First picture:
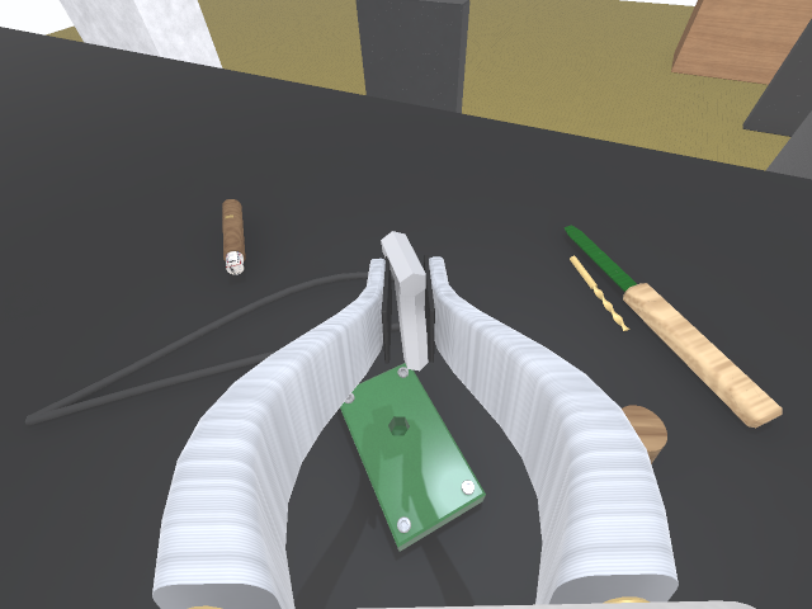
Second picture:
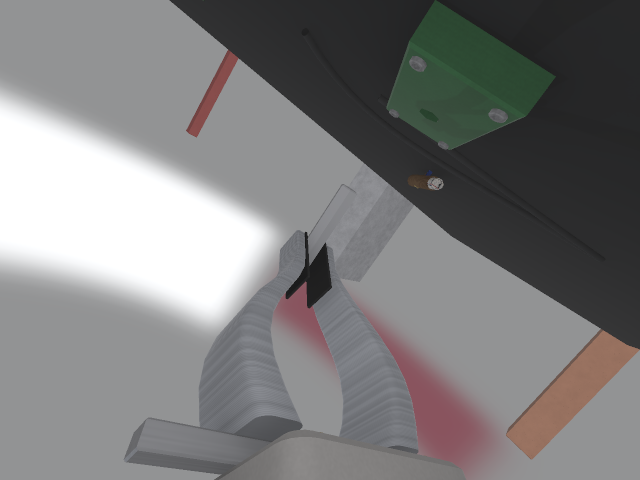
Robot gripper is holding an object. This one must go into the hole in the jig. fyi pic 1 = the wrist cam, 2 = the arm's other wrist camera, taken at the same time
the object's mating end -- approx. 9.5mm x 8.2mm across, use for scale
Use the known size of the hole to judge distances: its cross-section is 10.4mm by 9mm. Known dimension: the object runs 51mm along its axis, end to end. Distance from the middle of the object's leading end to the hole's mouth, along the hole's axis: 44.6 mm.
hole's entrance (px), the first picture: (398, 426)
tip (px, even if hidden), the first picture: (415, 361)
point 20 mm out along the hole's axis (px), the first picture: (396, 408)
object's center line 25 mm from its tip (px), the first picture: (412, 320)
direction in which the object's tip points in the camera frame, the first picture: [0.06, 0.68, 0.73]
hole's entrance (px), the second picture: (429, 115)
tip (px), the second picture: (349, 188)
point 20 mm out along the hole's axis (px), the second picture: (401, 155)
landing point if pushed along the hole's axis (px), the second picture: (405, 103)
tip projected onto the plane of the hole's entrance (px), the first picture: (417, 409)

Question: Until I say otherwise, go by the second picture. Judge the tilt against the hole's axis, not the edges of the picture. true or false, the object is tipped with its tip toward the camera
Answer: true

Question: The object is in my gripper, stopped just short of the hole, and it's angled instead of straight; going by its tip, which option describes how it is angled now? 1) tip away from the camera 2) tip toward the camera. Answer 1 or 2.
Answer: 2

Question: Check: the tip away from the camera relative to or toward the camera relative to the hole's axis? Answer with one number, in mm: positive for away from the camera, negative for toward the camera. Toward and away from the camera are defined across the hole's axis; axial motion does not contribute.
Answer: 3

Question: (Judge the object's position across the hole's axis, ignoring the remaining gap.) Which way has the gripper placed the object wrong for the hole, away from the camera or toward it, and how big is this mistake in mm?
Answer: Away from the camera, 3 mm.

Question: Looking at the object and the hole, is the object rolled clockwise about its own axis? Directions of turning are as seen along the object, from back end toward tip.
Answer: yes

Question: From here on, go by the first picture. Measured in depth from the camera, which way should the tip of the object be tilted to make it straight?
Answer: Away from the camera
